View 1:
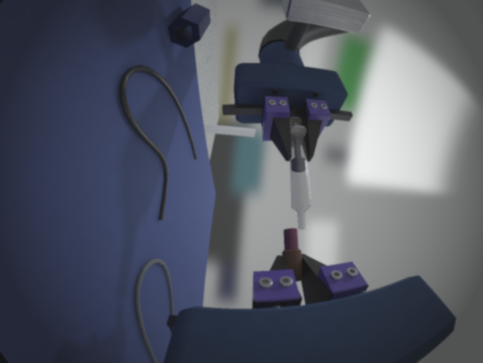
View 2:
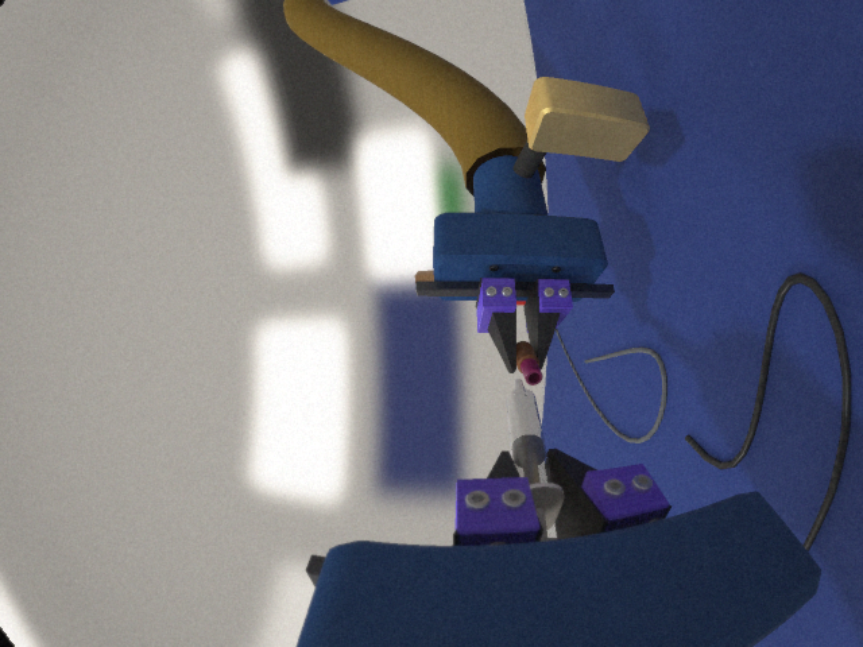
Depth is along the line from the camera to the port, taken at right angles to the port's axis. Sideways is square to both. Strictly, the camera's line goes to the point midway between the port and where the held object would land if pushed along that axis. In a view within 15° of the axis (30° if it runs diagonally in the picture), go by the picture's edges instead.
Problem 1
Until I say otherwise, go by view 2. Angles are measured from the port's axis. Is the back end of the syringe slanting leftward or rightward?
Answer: It slants leftward.
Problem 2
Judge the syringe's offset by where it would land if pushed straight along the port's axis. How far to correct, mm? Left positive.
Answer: -7.9 mm
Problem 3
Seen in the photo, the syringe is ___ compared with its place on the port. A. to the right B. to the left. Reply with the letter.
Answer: B
